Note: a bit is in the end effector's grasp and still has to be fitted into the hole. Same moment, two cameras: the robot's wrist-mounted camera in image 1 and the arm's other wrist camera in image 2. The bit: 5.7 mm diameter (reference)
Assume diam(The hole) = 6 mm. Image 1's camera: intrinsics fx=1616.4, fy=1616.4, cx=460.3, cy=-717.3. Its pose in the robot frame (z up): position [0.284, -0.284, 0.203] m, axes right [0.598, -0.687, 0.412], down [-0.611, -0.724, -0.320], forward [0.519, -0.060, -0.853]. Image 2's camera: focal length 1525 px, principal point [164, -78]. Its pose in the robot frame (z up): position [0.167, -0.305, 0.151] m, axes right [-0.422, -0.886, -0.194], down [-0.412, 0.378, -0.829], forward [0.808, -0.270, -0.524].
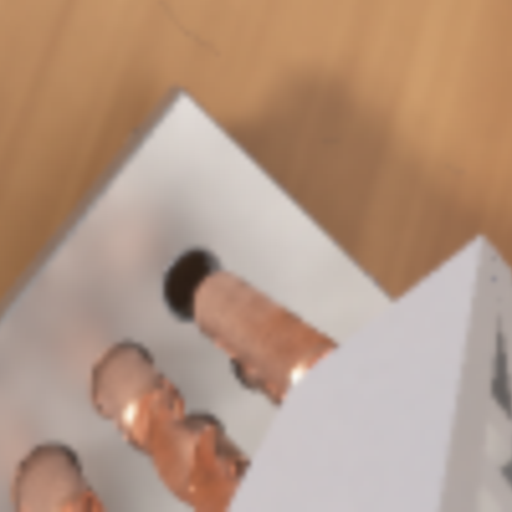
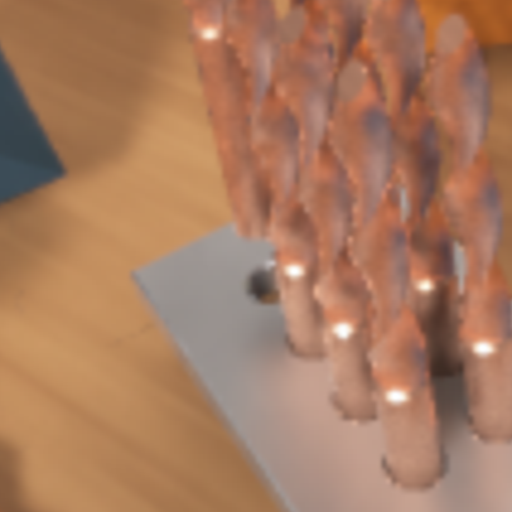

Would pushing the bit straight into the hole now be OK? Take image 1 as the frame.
Yes. It's lined up and straight, so guide it straight in.
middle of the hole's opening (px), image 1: [193, 284]
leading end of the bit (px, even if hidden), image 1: [219, 303]
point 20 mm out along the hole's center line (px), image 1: [252, 329]
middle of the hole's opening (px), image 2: [271, 282]
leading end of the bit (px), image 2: [259, 226]
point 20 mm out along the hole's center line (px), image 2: [243, 157]
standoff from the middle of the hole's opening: 9 mm
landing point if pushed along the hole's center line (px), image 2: [272, 282]
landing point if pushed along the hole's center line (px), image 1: [194, 284]
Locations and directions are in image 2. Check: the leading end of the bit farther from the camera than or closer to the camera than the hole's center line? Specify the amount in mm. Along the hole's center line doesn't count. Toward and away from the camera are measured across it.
0 mm
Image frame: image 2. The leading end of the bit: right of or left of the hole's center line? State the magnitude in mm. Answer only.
0 mm
